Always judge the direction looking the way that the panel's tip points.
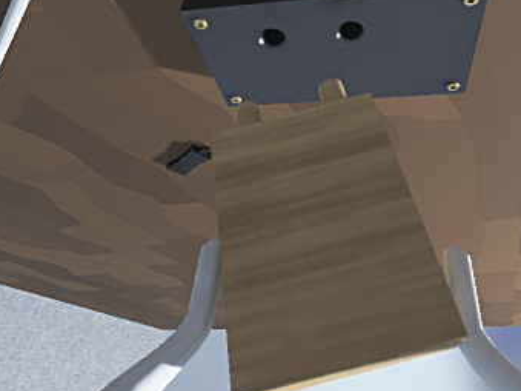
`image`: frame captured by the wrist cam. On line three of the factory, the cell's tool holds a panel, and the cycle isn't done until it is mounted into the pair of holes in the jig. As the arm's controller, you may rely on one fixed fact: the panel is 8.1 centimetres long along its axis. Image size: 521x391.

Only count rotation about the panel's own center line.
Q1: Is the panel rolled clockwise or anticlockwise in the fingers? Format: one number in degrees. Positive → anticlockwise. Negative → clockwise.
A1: 7

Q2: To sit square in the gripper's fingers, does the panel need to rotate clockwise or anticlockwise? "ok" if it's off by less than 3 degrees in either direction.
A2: clockwise
